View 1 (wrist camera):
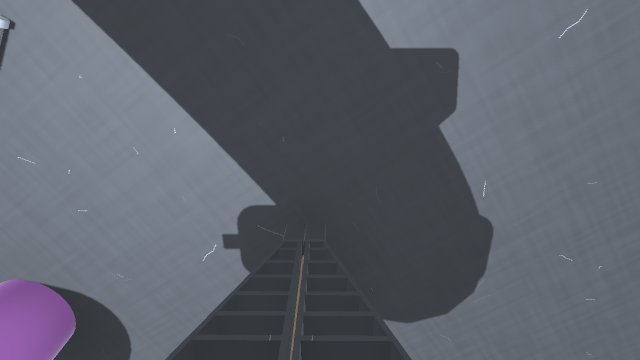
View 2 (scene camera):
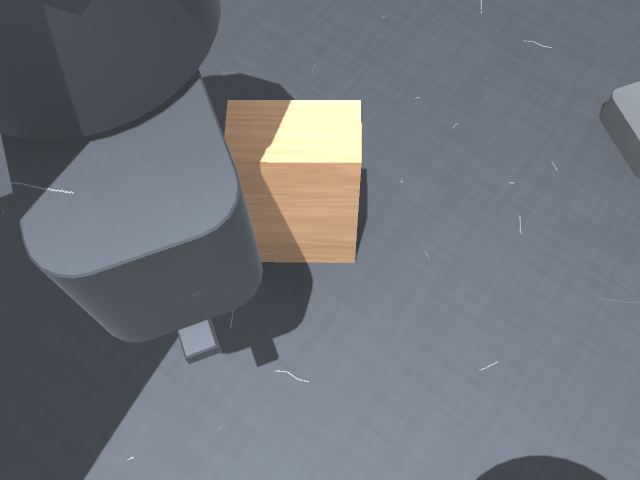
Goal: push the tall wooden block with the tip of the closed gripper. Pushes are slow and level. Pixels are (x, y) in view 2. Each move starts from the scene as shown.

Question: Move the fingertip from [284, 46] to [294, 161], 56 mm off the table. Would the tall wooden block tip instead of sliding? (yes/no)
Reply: yes

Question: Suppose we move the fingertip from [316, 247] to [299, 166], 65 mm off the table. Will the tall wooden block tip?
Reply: Yes
